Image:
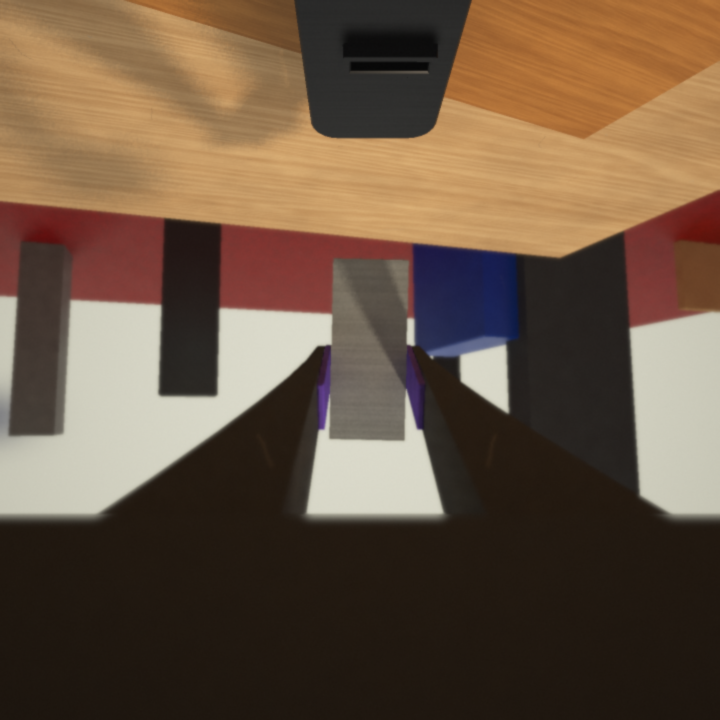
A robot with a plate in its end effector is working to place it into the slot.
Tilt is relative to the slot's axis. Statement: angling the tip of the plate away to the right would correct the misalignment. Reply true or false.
false

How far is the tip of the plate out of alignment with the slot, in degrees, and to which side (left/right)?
2 degrees, right

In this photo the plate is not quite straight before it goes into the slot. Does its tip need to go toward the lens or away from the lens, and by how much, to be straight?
Away from the lens, 5°

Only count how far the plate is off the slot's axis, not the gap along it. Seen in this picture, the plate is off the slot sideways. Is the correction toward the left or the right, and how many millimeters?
Toward the right, 6 mm

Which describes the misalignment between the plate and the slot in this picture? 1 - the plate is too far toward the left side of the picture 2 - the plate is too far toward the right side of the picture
1

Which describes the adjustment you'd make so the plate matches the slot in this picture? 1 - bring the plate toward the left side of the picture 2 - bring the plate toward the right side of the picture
2

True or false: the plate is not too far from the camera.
False
